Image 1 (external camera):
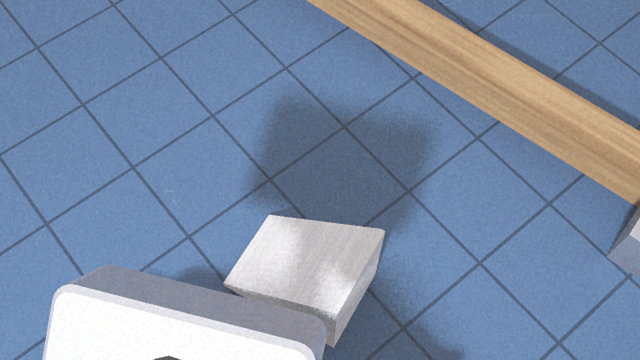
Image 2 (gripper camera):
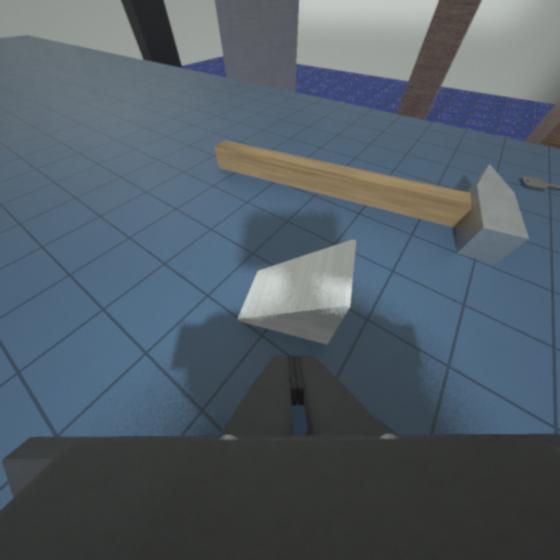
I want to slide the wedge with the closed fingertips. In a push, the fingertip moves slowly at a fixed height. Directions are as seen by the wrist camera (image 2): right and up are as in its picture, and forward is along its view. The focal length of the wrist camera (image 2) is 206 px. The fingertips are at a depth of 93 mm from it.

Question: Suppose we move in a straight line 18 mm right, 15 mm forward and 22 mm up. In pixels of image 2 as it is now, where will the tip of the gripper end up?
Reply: (326, 308)

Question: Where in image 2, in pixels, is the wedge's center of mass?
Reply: (303, 295)

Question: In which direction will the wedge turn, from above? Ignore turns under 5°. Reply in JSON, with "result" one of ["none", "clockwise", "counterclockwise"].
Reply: {"result": "counterclockwise"}

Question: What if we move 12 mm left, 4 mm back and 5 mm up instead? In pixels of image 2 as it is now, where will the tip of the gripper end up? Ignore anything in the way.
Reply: (265, 353)
